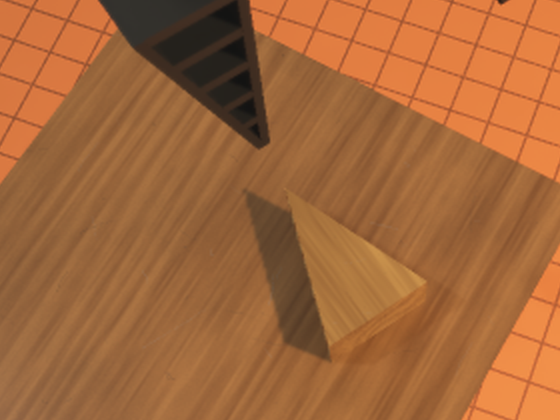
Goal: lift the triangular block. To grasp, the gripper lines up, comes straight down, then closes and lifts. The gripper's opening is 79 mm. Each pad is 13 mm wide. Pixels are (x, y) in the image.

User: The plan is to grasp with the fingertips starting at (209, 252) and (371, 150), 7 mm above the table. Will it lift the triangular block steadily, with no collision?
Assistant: Yes.
